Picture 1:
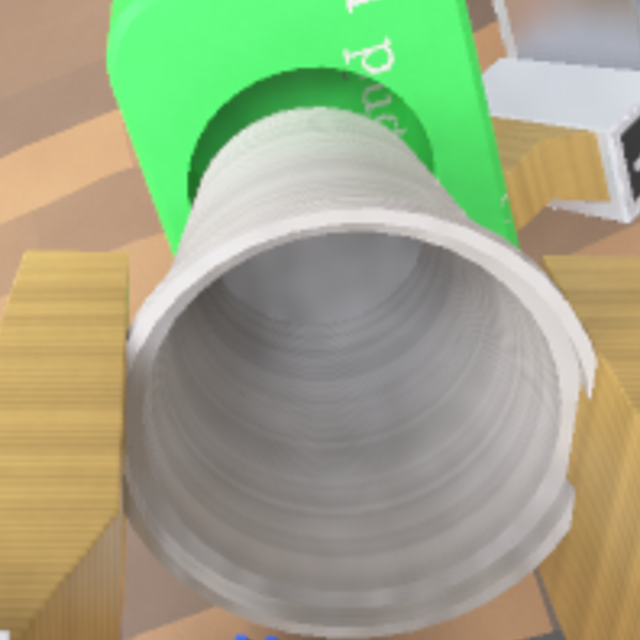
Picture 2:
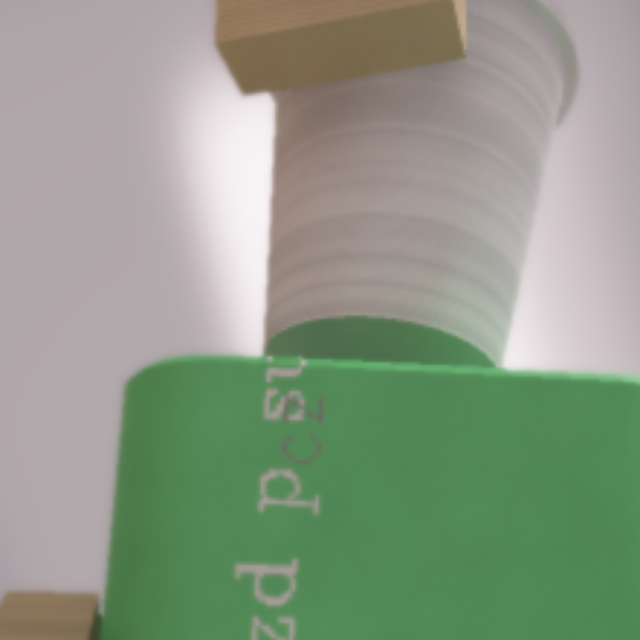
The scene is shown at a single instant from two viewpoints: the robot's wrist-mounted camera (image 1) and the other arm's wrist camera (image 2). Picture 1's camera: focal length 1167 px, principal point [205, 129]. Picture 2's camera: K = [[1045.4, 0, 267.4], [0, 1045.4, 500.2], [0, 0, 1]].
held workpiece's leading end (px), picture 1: [314, 221]
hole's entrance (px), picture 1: [311, 182]
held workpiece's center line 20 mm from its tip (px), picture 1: [331, 317]
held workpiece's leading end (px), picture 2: [379, 373]
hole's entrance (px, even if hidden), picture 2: [382, 438]
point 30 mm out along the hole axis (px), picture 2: [388, 174]
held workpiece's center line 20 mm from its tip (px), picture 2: [401, 204]
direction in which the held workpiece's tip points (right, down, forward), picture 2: [-0.15, 0.94, -0.29]
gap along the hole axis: 7 mm
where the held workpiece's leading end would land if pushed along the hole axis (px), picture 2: [377, 441]
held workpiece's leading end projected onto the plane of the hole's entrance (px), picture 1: [305, 188]
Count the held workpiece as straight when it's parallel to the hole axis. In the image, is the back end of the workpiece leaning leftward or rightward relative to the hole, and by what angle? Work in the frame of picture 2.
Rightward, 6°
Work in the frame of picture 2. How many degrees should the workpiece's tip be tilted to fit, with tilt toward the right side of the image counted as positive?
6°
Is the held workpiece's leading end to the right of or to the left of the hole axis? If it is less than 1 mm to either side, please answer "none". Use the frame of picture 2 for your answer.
none
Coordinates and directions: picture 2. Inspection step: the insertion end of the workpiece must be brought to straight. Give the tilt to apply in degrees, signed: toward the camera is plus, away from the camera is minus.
-2°
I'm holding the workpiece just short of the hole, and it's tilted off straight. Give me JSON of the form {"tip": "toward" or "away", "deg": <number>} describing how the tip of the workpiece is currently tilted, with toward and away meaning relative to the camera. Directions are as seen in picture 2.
{"tip": "toward", "deg": 2}
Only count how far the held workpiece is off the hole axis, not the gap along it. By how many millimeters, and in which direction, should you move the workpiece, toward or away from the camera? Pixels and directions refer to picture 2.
1 mm toward the camera
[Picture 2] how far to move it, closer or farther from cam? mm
closer, 1 mm
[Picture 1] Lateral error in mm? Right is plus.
-1 mm
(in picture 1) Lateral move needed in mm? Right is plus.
1 mm
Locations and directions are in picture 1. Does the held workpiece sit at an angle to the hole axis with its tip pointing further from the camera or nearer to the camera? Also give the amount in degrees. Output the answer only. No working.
6° further
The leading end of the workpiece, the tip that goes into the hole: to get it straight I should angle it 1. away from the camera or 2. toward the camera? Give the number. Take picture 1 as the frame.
2
